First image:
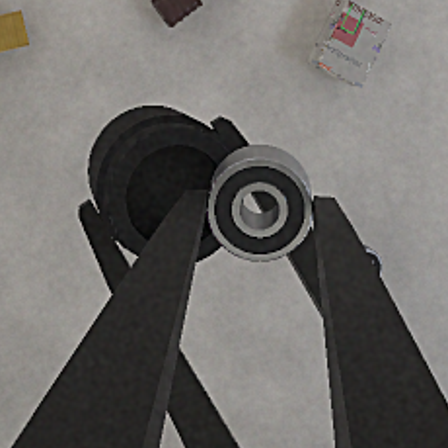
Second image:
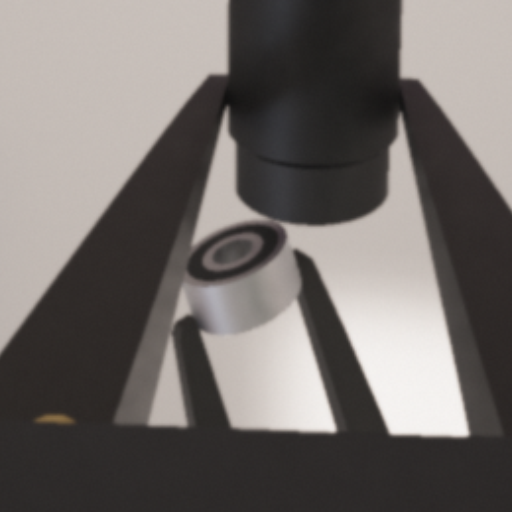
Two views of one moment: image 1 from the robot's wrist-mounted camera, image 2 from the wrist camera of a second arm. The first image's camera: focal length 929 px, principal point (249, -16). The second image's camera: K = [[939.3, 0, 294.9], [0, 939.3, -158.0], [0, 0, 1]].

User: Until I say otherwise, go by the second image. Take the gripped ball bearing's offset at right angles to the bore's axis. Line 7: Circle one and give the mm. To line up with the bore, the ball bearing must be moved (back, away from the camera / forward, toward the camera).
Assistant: Back, away from the camera, 6 mm
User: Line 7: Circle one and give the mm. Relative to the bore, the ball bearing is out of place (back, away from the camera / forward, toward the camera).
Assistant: Forward, toward the camera, 6 mm
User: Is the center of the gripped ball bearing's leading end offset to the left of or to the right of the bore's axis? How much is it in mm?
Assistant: 14 mm left
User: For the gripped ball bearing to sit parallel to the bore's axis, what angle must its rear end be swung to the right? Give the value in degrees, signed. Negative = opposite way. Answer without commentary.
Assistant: -17
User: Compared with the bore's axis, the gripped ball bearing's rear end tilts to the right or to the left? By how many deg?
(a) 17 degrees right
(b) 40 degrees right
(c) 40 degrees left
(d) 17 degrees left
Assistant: a
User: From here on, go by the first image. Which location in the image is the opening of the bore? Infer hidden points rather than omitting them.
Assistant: (177, 196)
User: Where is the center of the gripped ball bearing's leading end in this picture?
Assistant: (260, 194)
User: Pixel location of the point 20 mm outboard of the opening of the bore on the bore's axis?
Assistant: (193, 214)
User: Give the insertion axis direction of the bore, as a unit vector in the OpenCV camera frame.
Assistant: [-0.23, 0.06, 0.97]
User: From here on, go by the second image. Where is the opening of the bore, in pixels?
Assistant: (311, 187)
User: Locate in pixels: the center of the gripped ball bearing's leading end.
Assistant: (232, 251)
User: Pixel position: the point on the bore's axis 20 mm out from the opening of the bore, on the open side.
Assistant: (310, 289)
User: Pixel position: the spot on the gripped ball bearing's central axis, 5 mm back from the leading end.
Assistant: (240, 277)
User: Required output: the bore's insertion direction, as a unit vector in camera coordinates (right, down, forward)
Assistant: [0.01, -0.99, -0.11]
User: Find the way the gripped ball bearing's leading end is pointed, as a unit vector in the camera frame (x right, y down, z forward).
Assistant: [-0.28, -0.95, -0.09]
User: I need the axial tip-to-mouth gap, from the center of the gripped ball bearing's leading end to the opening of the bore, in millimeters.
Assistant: 9
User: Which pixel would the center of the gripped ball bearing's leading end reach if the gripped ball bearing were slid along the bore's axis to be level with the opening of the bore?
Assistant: (233, 203)
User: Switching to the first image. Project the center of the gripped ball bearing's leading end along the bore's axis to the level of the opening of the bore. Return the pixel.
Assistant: (250, 187)
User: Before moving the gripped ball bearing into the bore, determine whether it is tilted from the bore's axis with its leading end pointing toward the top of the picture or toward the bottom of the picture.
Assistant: Up
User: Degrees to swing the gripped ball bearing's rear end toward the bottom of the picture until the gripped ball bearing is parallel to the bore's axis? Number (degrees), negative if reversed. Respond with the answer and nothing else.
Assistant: -9
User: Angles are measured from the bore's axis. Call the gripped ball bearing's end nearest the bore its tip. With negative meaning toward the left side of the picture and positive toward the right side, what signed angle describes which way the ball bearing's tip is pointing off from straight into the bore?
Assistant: +15°
